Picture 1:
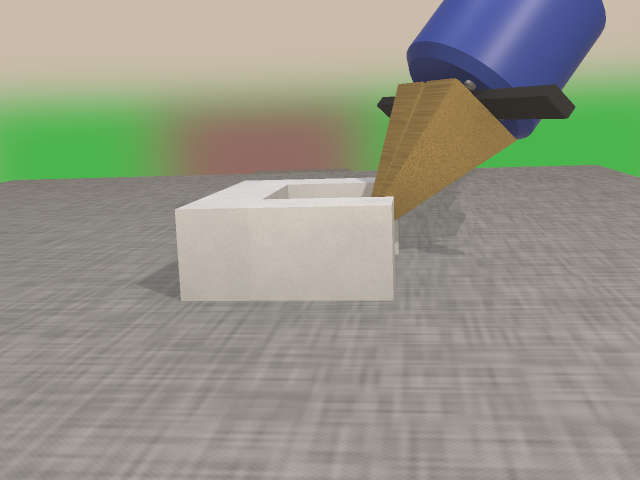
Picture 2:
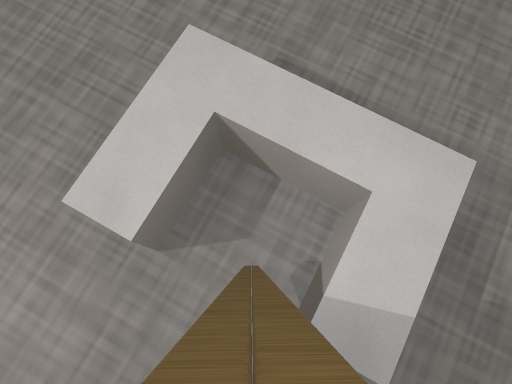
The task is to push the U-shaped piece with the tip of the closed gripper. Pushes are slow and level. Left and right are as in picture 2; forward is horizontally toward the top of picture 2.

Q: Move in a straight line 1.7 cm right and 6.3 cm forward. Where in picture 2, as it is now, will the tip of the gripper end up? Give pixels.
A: (297, 105)

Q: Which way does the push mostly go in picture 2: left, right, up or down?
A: up

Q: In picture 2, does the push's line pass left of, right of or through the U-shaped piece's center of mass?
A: Through it

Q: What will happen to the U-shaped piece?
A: It slides along with almost no turn.

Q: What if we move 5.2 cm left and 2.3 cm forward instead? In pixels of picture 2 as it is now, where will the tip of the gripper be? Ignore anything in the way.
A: (103, 204)

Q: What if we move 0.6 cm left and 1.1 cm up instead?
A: (229, 272)

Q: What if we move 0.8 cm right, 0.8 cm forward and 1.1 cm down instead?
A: (273, 251)
